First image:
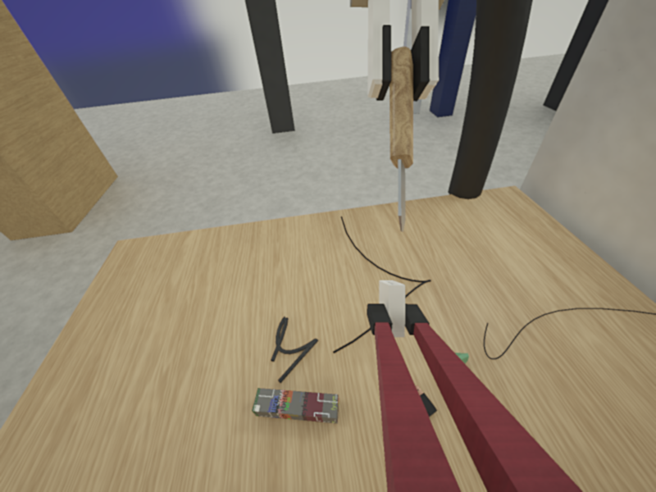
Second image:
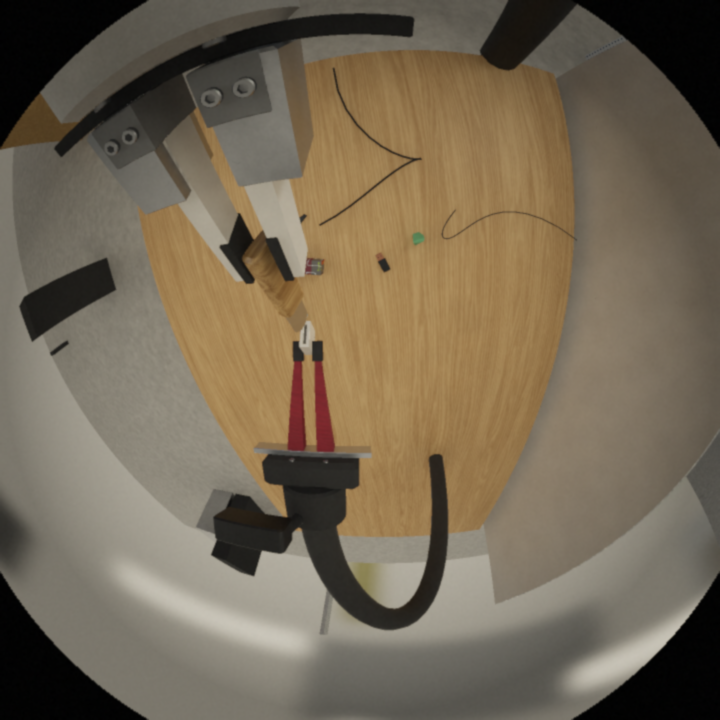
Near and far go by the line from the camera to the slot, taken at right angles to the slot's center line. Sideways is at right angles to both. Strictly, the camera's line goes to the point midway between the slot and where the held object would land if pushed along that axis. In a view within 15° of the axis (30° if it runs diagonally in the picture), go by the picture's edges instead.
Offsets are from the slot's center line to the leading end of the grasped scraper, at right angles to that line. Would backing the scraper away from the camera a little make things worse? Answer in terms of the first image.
No
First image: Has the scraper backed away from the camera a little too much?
No
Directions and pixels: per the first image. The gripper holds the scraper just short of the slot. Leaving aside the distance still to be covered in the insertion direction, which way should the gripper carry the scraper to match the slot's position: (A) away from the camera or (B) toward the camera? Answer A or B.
A
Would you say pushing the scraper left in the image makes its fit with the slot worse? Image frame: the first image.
No
